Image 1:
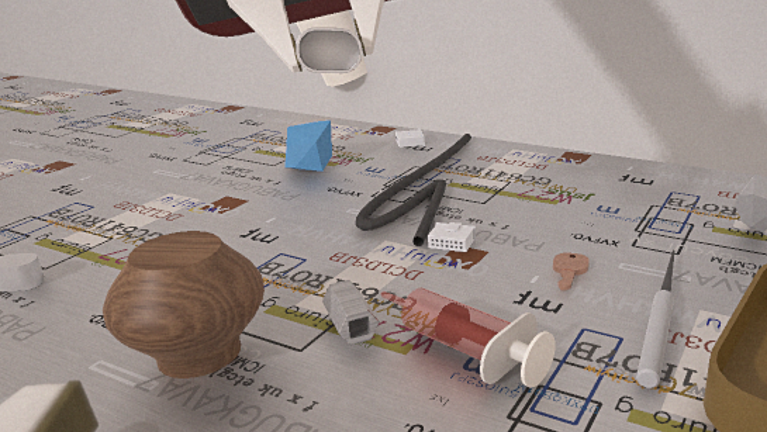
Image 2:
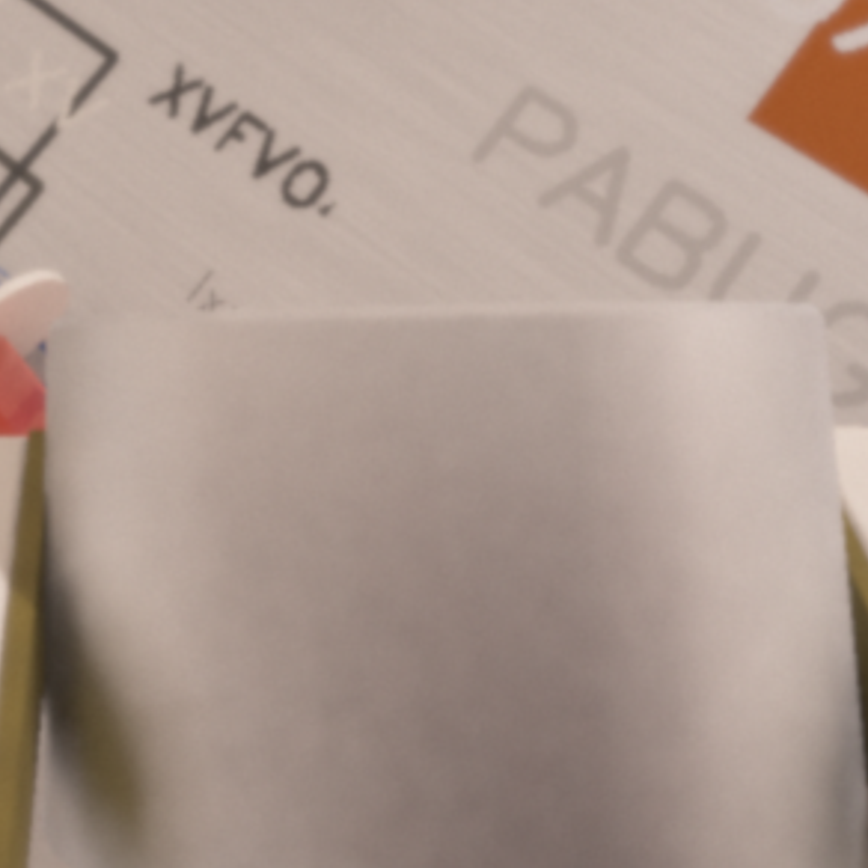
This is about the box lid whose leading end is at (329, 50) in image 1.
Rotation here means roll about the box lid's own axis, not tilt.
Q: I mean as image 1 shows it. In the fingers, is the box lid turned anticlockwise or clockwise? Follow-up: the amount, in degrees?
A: 15 degrees clockwise
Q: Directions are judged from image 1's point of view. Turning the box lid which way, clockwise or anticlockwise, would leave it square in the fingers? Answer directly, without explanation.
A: Anticlockwise
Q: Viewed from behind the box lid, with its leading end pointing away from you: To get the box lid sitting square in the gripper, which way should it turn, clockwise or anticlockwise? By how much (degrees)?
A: 15 degrees clockwise
